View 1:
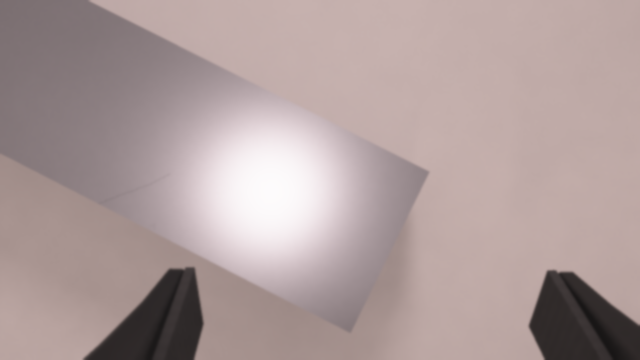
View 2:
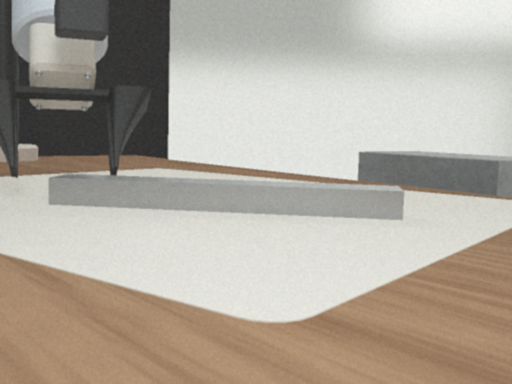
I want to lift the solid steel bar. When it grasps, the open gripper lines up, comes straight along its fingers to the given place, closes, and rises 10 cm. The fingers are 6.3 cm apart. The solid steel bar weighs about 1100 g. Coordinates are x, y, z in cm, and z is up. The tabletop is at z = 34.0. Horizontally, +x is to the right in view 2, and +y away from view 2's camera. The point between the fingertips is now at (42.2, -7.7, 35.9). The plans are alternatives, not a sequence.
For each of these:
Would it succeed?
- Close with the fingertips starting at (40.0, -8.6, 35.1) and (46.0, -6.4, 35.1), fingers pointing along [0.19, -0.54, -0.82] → No
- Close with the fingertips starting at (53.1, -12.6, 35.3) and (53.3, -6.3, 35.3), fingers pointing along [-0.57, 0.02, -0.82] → Yes
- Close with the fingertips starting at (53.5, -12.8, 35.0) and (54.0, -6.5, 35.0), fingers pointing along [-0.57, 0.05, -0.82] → Yes
